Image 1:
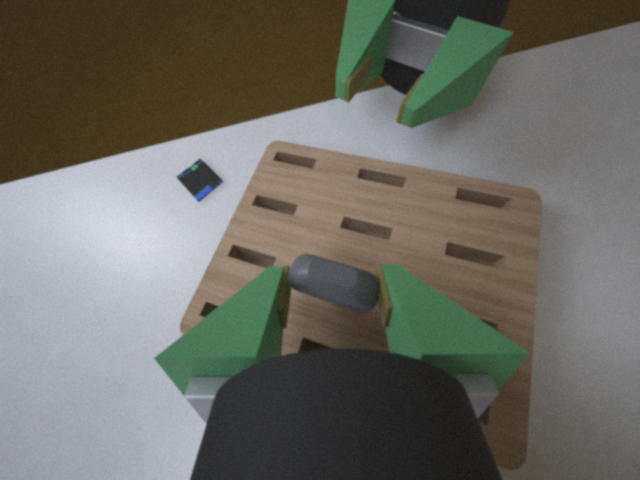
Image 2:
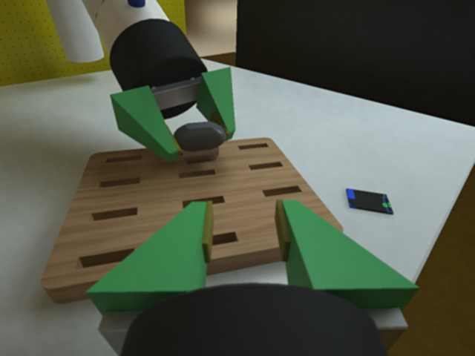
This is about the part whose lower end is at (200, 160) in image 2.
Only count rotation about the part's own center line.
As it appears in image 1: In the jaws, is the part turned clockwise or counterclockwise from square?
Clockwise
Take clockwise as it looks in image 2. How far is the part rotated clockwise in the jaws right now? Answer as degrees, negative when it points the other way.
20
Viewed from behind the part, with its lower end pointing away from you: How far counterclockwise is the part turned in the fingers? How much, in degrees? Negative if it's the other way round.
-20
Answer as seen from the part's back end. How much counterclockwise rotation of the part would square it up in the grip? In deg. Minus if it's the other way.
20
